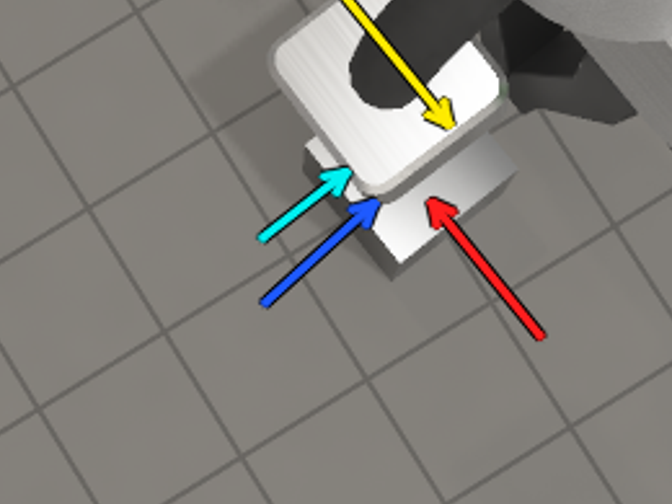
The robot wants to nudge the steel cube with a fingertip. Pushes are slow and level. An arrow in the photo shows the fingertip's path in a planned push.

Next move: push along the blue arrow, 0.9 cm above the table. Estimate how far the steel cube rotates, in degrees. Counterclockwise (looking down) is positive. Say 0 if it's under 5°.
0
